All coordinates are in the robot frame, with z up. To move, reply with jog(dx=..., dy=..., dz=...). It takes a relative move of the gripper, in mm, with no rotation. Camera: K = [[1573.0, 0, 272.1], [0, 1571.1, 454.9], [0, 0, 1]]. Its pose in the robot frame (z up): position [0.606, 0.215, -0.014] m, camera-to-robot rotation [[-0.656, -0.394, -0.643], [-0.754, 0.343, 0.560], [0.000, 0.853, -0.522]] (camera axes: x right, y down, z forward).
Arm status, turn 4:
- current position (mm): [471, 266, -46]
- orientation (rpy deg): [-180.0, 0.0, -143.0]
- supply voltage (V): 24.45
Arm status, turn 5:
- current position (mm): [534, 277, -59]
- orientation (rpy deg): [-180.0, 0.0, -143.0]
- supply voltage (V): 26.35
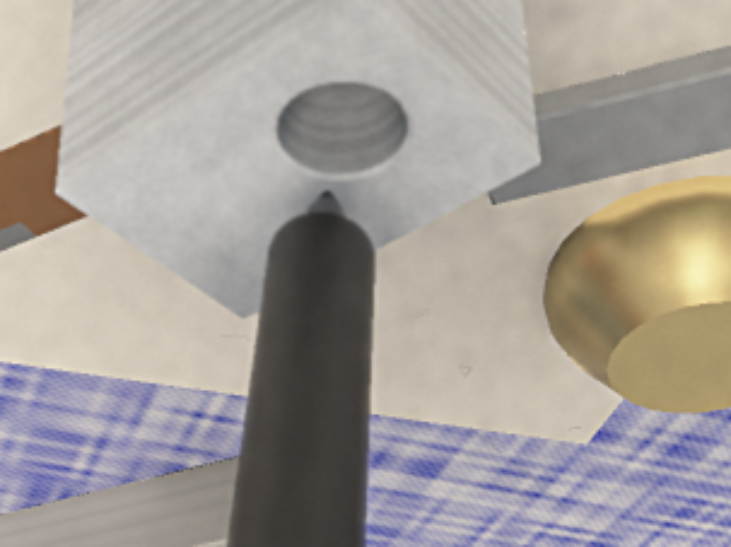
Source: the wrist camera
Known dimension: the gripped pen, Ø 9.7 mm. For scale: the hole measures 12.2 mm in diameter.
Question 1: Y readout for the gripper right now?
277 mm
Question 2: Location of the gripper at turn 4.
[471, 266, -46]
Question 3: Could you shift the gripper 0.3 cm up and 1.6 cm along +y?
jog(dx=0, dy=16, dz=3)
